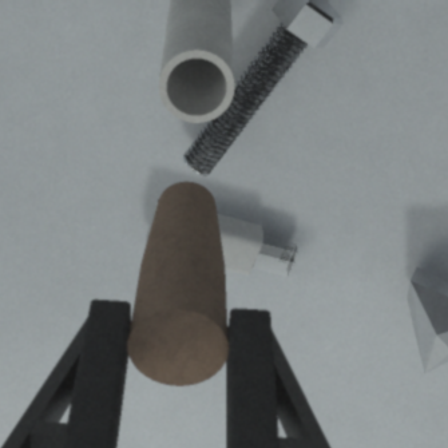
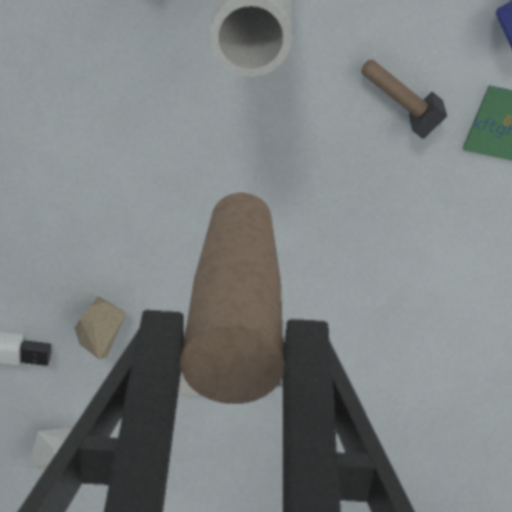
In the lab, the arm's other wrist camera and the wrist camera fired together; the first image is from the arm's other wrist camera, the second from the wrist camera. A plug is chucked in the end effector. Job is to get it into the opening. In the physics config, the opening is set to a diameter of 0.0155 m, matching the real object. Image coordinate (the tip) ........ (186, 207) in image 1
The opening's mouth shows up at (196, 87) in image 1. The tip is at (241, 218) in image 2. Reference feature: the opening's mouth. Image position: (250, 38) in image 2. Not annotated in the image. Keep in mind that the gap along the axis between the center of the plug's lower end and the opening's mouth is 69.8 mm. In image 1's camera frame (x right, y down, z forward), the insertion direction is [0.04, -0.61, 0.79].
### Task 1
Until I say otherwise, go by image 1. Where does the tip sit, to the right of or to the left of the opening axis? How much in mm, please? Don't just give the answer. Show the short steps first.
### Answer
Tip at (186, 207), opening at (196, 87)
Gap along the axis ≈ 69.8 mm
Pushed straight in, it lands at (194, 67)
Its miss has a component of 3.3 px to the left
Scale that way ≈ 3.94 px/mm
Offset = 3.3 / 3.94 = 0.8 mm
Final answer: Left, 0.8 mm
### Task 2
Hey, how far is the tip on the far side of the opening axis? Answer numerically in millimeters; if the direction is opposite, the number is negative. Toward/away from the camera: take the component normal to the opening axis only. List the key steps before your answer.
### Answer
Image 1: tip at (186, 207), opening at (196, 87)
Image 2: tip at (241, 218), opening at (250, 38)
Let g be the gap along the axis, d the offset away from image 1's camera, and s the offset to the right in image 1
s ≈ -0.8 mm
In image 1 it looks 21.8 mm out along the axis: 0.38 g + 0.92 d = 21.8
In image 2 it looks 31.5 mm out along the axis: 0.38 g - 0.92 d + 0.03 s = 31.5
Solving: g = 70.2 mm, d = -5.3 mm
Final answer: -5.3
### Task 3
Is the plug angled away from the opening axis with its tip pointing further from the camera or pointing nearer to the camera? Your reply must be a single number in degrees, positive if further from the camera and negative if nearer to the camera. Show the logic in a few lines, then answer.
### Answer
Tip at (186, 207)
30 mm back along its center line: (180, 304)
If it were straight, that would be at (182, 300)
The difference has a component of 4.2 px further from the camera
At about 4.99 px/mm, that's 4.2 / 4.99 = 0.8 mm
Its back end leans asin(0.8 / 30) = 2° that way, so its tip points nearer to the camera
Final answer: -2
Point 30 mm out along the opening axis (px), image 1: (194, 139)
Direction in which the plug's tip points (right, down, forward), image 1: [0.05, -0.63, 0.78]
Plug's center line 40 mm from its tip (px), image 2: (232, 361)
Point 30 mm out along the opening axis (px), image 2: (246, 94)
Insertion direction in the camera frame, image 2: [0.06, -0.65, 0.76]
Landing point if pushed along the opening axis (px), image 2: (253, 58)
